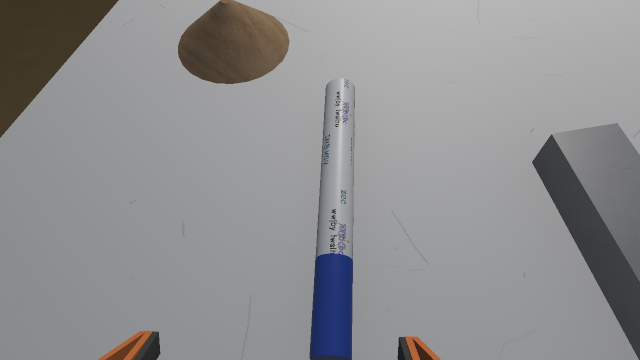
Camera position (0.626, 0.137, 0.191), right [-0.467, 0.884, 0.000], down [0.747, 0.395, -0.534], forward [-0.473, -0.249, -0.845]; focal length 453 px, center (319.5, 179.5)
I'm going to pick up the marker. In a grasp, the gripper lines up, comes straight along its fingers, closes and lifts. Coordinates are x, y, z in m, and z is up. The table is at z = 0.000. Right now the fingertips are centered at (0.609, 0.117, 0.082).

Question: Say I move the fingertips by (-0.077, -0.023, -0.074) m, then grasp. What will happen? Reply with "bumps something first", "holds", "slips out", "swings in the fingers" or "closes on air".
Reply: holds

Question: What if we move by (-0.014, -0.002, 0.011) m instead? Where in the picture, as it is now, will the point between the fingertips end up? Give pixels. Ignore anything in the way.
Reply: (299, 271)

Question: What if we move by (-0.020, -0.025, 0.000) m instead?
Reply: (236, 230)

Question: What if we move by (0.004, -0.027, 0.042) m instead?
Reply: (102, 225)

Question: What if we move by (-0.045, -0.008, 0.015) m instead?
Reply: (339, 153)

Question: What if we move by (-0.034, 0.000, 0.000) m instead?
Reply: (344, 226)

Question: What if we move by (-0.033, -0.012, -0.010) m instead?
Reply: (302, 227)
